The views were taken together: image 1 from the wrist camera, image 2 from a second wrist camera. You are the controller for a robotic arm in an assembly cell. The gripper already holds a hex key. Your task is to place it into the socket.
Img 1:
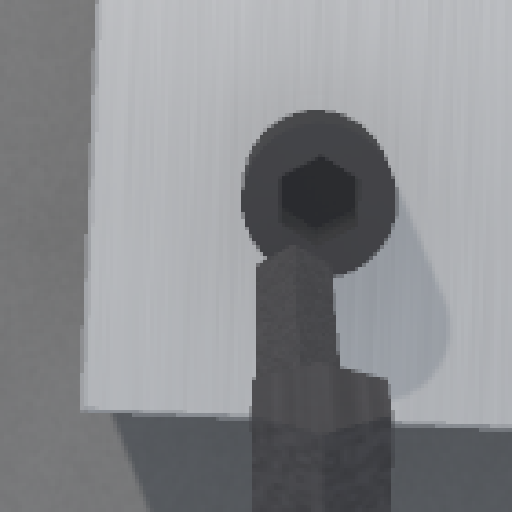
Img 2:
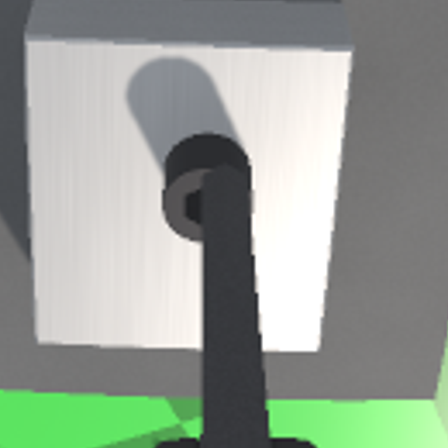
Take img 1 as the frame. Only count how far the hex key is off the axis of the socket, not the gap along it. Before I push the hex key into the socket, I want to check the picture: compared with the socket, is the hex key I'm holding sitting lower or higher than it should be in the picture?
lower
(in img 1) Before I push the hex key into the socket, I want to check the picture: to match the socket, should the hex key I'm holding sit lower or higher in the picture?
higher
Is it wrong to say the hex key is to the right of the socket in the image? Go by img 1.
Yes
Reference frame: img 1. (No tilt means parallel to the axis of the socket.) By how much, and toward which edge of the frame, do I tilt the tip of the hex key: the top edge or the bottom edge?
12° toward the bottom edge
